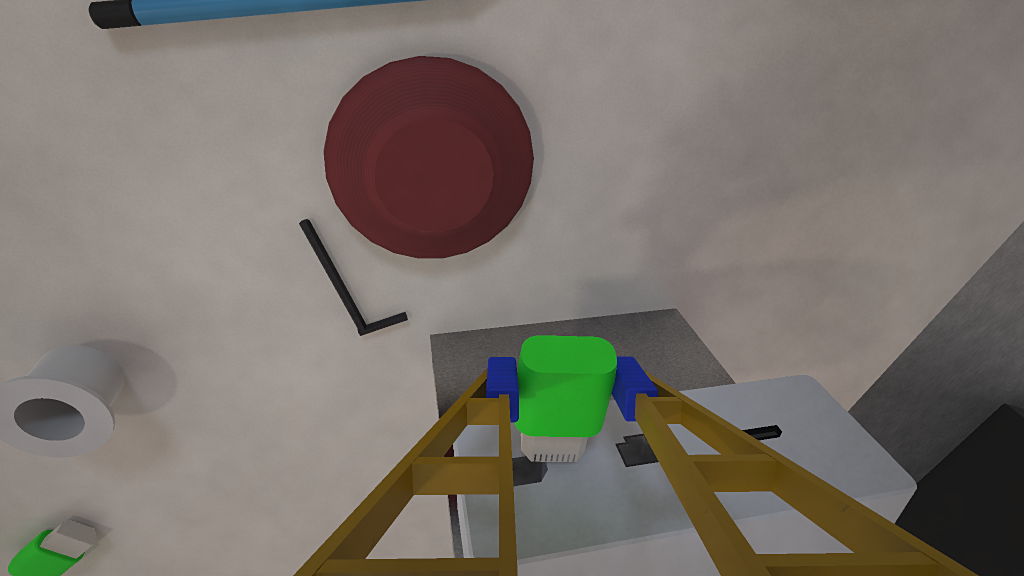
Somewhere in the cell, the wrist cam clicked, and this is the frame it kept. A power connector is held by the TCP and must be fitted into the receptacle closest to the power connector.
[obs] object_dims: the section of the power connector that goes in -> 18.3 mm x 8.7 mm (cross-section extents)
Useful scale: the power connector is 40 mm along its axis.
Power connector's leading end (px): [552, 448]
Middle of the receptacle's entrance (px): [514, 471]
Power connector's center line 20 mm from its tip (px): [560, 405]
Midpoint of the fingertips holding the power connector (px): [561, 371]
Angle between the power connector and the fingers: 62 degrees
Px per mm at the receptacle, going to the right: 3.6
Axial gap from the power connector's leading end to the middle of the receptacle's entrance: 2.0 mm
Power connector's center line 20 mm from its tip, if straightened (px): [556, 398]

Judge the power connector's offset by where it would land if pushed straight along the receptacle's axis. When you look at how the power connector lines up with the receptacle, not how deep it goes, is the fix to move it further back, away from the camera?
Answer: No

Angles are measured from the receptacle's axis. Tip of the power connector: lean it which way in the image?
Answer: Right

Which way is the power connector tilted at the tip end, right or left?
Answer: Left

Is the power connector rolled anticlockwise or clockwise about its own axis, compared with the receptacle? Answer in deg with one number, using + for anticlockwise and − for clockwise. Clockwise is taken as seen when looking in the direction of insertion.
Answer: -10

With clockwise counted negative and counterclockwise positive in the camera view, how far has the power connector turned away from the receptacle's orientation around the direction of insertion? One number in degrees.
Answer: -10°

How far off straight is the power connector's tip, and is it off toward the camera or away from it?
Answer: 7°, away from the camera

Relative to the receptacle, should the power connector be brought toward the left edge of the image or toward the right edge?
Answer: It should be brought toward the left edge.
